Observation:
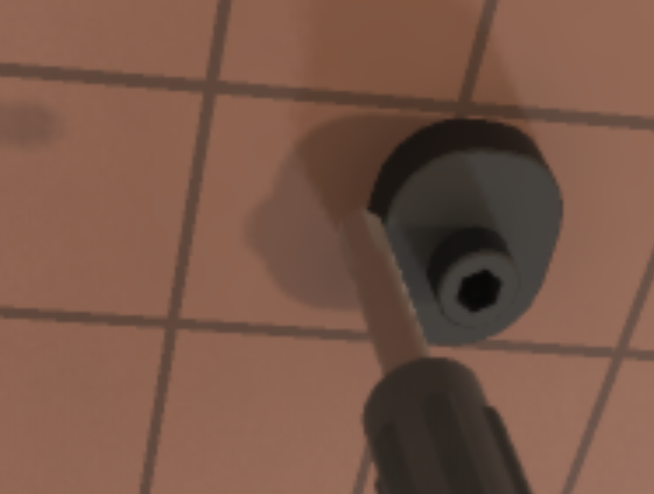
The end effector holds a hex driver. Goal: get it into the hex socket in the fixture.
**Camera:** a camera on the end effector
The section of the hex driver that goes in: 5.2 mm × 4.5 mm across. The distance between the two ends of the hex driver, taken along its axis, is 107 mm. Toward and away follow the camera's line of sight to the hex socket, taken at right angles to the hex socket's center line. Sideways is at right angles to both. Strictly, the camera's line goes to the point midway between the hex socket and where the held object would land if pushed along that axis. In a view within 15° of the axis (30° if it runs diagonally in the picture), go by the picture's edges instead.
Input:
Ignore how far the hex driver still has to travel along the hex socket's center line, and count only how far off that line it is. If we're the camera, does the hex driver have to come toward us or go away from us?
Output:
away from us
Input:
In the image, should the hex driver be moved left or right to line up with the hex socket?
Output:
Right
